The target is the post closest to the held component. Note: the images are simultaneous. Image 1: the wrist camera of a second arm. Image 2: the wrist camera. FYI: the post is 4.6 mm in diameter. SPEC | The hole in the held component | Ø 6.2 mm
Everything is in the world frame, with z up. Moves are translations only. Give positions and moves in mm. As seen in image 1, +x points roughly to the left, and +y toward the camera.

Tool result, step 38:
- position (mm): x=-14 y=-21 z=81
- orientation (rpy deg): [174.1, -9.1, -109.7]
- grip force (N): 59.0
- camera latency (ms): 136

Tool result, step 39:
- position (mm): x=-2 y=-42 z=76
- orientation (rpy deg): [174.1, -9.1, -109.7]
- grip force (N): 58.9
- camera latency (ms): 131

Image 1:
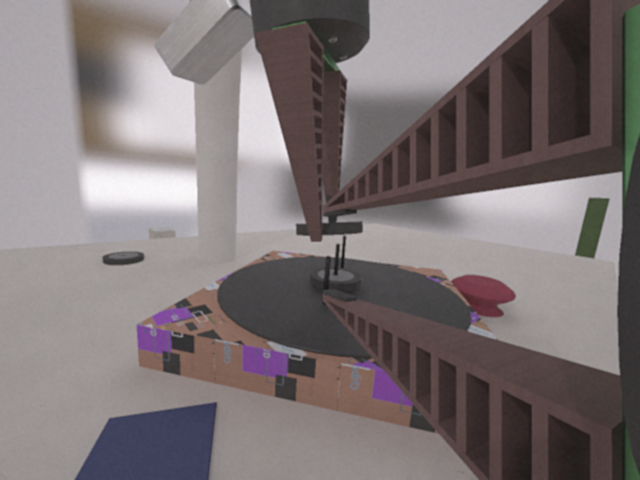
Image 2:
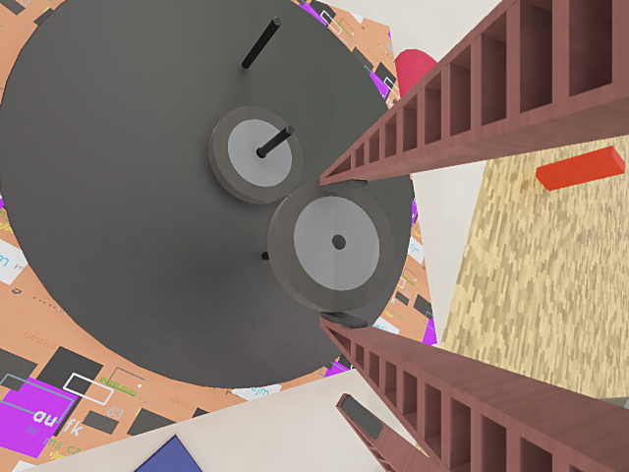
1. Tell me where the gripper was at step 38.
x=-14 y=-21 z=81

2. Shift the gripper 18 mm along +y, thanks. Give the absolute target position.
x=-2 y=-24 z=76
